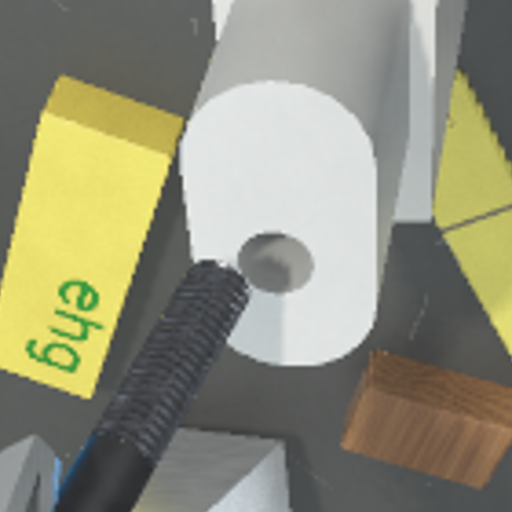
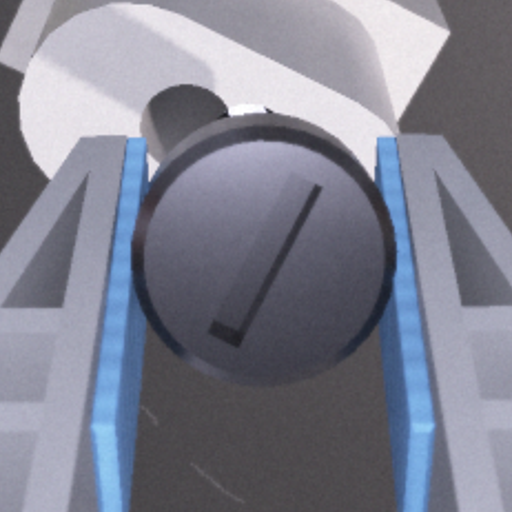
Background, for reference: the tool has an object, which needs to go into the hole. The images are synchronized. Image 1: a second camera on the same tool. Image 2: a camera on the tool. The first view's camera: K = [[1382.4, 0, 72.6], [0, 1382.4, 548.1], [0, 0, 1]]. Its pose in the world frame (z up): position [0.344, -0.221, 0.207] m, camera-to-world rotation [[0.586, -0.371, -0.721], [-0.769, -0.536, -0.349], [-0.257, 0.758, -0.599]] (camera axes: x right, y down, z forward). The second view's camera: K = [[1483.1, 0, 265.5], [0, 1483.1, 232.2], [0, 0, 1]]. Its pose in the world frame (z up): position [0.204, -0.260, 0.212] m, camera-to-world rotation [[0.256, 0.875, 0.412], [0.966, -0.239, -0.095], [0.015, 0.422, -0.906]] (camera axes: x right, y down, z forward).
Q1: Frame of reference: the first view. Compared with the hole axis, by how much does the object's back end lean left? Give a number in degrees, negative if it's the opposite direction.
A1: 11
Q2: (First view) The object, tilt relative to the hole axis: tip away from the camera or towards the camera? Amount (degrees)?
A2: 10° towards
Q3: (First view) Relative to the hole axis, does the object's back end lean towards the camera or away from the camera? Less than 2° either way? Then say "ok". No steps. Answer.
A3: Away
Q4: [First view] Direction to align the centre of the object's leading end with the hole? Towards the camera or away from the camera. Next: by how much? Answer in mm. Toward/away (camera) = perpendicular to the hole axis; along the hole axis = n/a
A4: 3.0 mm away
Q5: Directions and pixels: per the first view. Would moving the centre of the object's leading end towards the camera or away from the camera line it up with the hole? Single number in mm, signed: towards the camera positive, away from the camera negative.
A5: -3.0
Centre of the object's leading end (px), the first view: (219, 283)
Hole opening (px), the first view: (275, 263)
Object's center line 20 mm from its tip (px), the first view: (144, 415)
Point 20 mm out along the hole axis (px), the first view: (244, 379)
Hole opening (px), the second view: (186, 128)
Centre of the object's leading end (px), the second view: (249, 146)
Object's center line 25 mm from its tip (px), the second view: (254, 188)
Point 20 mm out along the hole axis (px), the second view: (179, 213)
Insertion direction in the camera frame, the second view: [-0.02, -0.42, 0.91]
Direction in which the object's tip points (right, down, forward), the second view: [-0.03, -0.18, 0.98]
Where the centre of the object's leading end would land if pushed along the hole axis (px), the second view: (248, 110)
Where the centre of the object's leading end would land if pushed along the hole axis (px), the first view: (235, 232)
